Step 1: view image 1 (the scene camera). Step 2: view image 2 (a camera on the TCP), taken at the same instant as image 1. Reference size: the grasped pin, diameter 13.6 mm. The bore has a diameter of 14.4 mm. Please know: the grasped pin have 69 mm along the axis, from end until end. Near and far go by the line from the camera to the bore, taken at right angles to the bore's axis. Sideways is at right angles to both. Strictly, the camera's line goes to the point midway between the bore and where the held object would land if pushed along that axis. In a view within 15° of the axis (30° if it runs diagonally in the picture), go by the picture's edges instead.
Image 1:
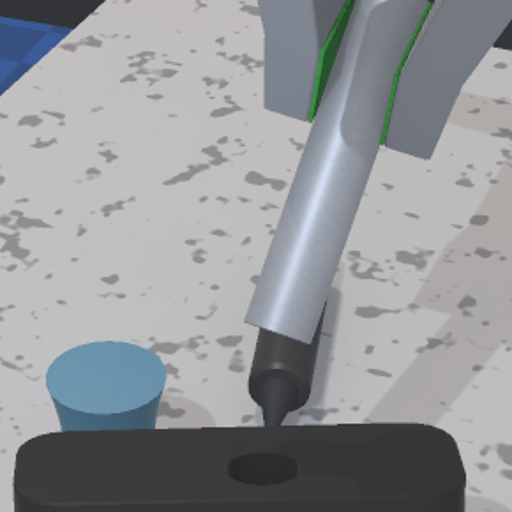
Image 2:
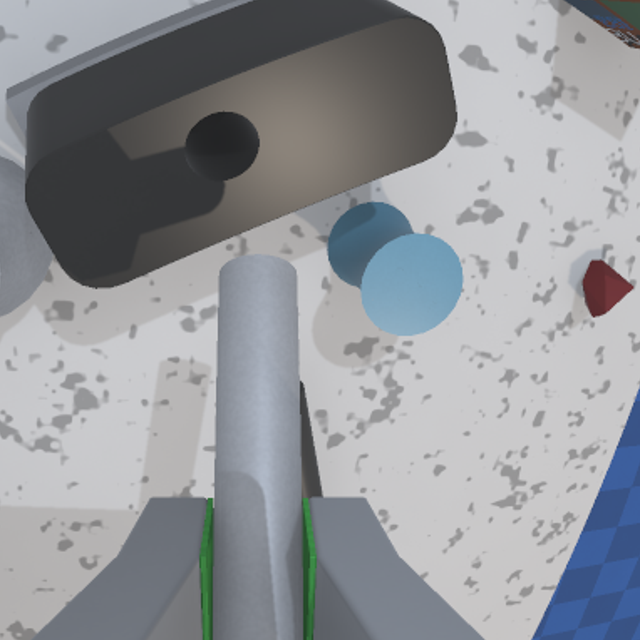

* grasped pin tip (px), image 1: (277, 333)
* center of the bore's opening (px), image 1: (262, 468)
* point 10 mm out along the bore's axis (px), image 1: (262, 421)
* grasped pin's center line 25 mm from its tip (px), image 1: (319, 210)
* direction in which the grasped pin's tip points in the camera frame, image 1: [-0.33, 0.94, 0.05]
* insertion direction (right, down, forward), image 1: [0.05, 0.91, 0.41]
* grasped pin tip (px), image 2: (258, 274)
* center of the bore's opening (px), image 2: (222, 146)
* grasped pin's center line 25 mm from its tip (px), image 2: (258, 408)
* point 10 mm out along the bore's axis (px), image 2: (234, 167)
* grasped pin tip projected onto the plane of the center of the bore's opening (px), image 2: (230, 218)
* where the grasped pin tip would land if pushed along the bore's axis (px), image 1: (277, 434)
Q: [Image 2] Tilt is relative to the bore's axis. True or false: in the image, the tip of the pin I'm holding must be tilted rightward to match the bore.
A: False
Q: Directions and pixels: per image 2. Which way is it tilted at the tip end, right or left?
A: right
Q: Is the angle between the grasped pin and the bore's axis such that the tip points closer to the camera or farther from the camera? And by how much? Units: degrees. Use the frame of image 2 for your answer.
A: 20° closer
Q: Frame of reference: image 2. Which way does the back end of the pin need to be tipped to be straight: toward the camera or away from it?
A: The back end needs to be tipped toward the camera.
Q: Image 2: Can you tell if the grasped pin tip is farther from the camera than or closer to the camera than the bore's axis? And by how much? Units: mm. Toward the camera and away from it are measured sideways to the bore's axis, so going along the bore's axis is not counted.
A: 14.9 mm farther
